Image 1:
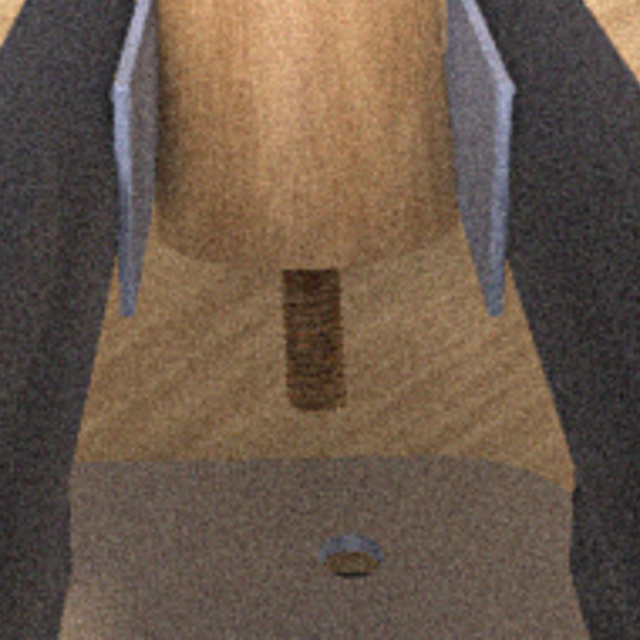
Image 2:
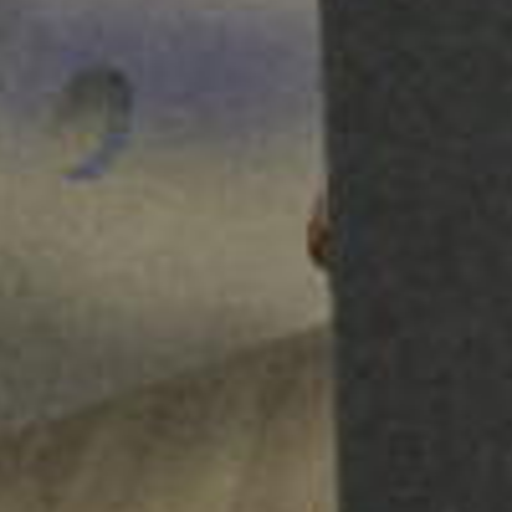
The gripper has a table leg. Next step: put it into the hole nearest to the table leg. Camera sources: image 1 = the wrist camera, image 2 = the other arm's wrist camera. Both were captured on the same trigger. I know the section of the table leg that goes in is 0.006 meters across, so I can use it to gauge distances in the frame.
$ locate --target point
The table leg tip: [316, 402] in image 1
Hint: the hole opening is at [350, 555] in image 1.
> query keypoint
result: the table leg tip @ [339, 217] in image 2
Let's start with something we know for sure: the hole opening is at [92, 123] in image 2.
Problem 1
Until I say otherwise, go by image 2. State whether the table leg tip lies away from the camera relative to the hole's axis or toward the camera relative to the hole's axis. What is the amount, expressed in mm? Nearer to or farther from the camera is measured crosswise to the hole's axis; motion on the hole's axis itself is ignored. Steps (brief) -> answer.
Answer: Image 2: tip at [339, 217], hole at [92, 123]
Image 1: tip at [316, 402], hole at [350, 555]
Let g be the gap along the axis, d the offset away from image 2's camera, and s the offset downward in image 2
s ≈ 0.8 mm
In image 2 it looks 13.6 mm out along the axis: 0.76 g + 0.65 d = 13.6
In image 1 it looks -3.1 mm across the axis (right is positive): -0.93 d + 0.36 s = -3.1
Solving: g = 14.8 mm, d = 3.6 mm
=> Away, 3.6 mm

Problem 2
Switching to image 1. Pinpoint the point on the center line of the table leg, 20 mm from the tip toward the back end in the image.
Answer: [306, 200]

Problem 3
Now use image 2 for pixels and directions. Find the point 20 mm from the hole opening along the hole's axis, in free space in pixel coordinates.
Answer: [379, 213]

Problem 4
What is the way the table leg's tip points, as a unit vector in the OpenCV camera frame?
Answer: [-0.84, -0.35, 0.42]

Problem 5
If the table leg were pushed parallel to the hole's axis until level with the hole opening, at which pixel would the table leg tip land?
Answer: [130, 151]

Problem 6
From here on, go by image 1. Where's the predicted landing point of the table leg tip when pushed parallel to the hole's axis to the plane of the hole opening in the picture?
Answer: [319, 541]
